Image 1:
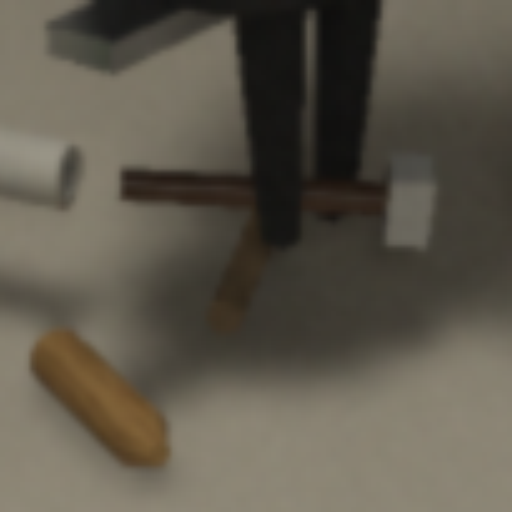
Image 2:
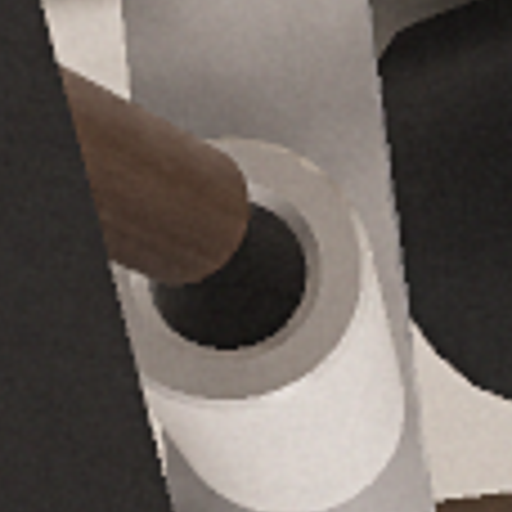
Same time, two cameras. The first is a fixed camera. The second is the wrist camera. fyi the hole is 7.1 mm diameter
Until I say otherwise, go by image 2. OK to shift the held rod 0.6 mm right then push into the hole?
No. Tilt the held rod's rear end 20° right and 9° toward the camera, pivoting on its tip. Then make that move, and push it straight in.
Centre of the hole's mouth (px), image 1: (70, 176)
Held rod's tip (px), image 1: (119, 184)
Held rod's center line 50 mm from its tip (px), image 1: (379, 198)
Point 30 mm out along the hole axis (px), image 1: (215, 204)
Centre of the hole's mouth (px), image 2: (224, 269)
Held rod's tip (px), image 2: (182, 213)
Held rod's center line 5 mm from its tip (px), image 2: (120, 182)
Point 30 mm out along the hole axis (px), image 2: (126, 58)
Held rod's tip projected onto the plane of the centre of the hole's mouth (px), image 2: (210, 271)
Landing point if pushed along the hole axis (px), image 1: (71, 175)
